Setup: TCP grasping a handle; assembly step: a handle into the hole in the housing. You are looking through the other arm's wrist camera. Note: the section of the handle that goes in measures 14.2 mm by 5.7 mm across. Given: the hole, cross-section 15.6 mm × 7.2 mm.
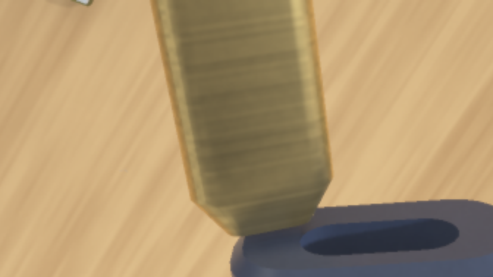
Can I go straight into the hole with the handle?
Not yet. Swing the handle's tail end 5° closer to the camera, pivoting on its leading end. Turn it 17° clockwise, as seen from its tail end. Shift the handle 11 mm right and 3 mm closer to the camera. Then guide it straight in.

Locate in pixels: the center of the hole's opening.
[379, 236]

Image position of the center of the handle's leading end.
[269, 225]

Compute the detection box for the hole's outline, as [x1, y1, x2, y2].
[301, 218, 459, 255]

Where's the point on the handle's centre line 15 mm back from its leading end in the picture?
[244, 69]

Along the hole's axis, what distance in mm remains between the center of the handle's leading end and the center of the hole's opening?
1 mm

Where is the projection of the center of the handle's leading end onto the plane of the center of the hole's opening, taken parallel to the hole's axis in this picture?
[270, 234]

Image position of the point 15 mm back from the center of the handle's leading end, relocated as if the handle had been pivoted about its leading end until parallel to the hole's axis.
[248, 72]
